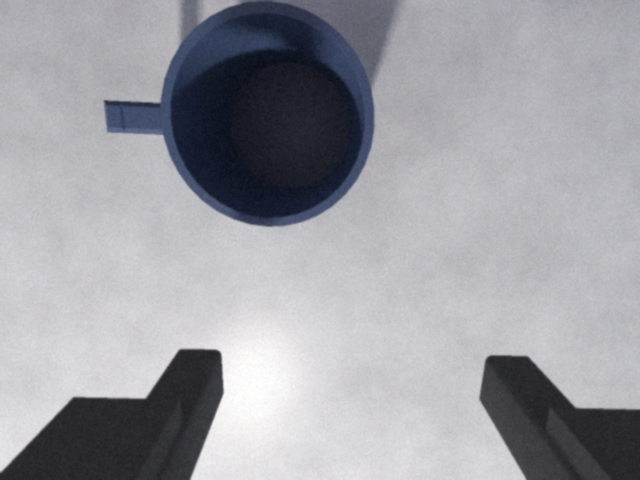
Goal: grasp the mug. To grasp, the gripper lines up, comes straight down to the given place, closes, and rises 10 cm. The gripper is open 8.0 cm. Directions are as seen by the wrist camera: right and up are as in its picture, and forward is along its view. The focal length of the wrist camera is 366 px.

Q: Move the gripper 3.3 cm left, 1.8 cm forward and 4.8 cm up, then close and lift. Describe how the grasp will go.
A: The fingers miss it, and close on air.

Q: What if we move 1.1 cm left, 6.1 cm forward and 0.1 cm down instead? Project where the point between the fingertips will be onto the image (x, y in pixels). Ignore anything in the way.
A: (318, 328)

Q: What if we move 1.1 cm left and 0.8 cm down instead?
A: (315, 399)
